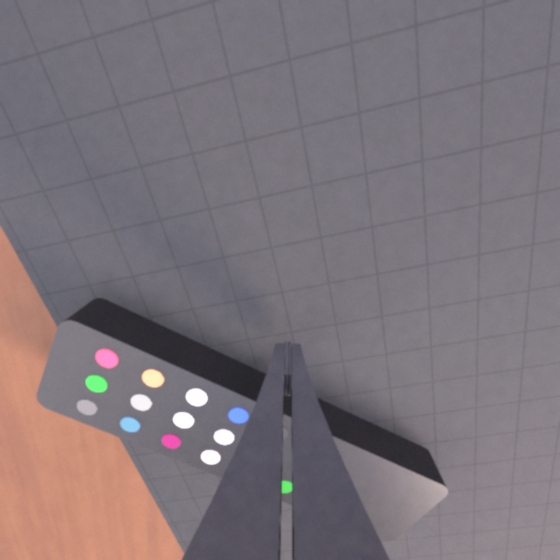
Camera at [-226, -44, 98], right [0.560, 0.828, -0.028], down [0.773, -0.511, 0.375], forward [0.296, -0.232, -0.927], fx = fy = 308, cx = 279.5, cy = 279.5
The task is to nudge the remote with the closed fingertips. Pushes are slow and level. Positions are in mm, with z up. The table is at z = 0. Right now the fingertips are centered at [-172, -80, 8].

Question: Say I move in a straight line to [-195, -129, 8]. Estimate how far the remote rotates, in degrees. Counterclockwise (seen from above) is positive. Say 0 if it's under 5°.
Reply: 13

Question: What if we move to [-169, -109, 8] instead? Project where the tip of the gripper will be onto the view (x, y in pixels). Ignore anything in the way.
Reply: [228, 392]
